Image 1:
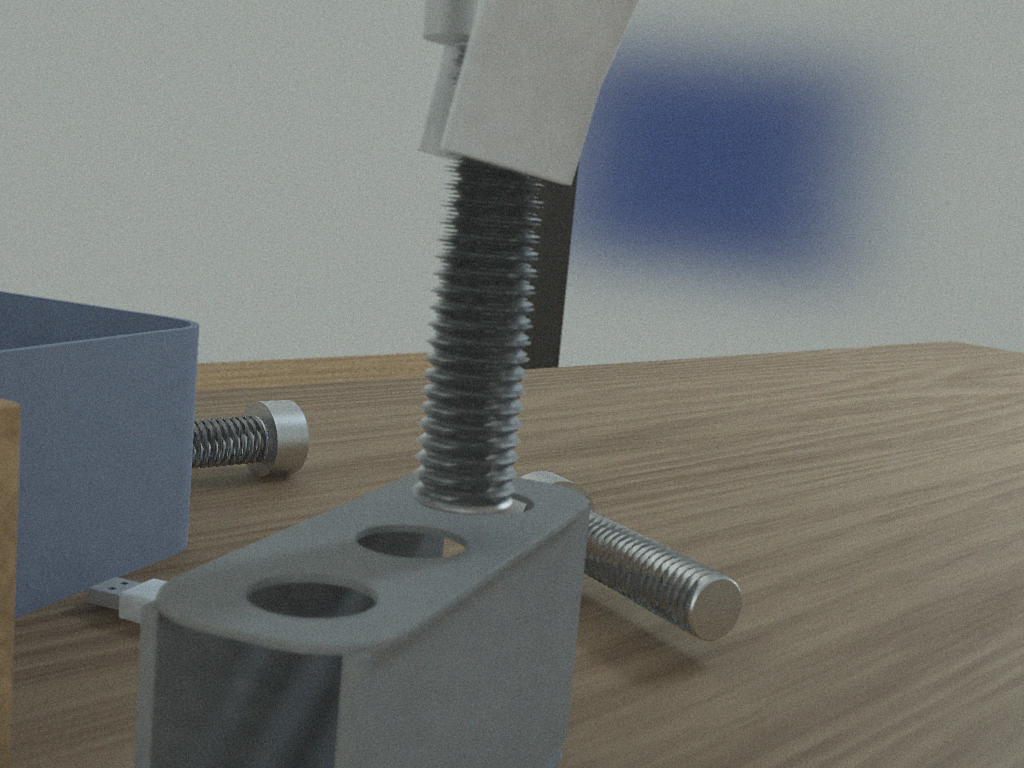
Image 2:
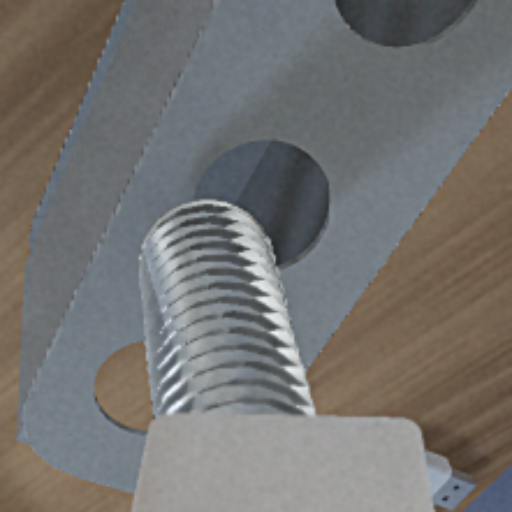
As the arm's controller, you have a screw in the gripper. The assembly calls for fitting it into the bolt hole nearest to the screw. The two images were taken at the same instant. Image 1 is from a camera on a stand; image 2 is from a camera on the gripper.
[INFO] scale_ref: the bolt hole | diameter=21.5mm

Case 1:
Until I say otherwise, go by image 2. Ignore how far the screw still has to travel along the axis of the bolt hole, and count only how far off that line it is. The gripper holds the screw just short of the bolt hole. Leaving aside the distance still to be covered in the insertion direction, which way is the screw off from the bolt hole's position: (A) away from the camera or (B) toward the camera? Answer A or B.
A
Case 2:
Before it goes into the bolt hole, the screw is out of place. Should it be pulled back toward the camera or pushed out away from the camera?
Pulled back
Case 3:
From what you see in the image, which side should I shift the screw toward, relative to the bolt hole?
The right
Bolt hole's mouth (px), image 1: (411, 540)
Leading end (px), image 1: (462, 501)
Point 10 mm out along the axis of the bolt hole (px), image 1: (415, 489)
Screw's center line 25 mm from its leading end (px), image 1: (475, 373)
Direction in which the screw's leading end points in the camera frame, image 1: [-0.10, 0.98, 0.16]
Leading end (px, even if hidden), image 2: (205, 259)
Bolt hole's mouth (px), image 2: (262, 211)
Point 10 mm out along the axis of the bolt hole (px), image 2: (272, 246)
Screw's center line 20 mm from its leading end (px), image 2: (220, 340)
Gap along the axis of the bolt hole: 0.73 cm
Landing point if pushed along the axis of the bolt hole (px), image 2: (200, 233)
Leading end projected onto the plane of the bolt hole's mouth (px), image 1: (459, 538)
